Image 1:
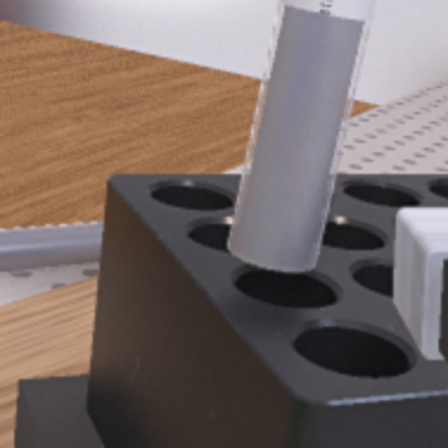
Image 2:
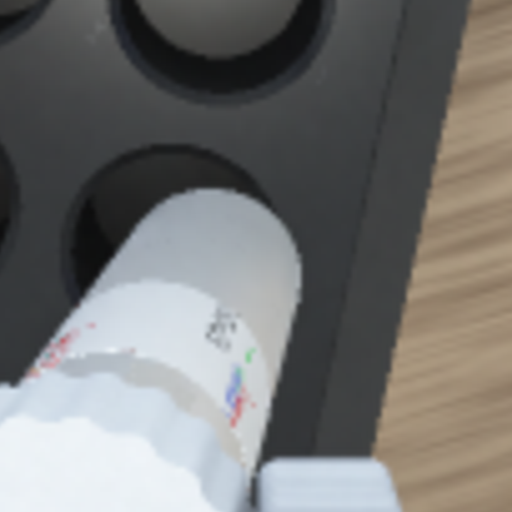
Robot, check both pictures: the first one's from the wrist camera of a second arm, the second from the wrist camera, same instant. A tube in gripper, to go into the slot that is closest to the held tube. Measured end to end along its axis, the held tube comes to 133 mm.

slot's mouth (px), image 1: (286, 284)
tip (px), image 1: (270, 258)
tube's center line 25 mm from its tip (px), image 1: (290, 167)
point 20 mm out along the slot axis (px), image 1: (297, 213)
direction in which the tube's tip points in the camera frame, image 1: [-0.19, 0.95, 0.23]
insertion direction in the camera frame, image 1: [-0.11, 0.95, 0.28]
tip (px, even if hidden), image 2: (211, 275)
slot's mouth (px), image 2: (171, 254)
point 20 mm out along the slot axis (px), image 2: (169, 282)
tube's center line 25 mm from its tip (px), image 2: (193, 313)
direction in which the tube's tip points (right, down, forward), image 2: [0.09, -0.23, 0.97]
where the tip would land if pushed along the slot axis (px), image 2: (211, 265)
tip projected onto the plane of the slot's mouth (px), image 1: (266, 284)

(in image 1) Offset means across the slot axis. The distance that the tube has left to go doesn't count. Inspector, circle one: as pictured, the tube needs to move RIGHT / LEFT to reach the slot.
Right

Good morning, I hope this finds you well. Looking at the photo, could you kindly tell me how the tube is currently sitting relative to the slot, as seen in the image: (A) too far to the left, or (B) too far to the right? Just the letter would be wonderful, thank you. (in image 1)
A

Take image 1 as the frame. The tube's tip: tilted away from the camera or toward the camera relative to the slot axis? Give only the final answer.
toward

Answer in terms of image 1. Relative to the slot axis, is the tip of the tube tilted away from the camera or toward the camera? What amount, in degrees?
toward, 3°

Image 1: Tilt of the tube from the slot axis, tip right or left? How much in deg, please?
left, 4°

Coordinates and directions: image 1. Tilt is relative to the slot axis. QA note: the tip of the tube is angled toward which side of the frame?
Left

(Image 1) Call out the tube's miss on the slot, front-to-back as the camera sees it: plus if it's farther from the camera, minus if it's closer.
-2 mm

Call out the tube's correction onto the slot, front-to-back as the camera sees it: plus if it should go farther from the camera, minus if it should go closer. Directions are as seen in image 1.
+2 mm
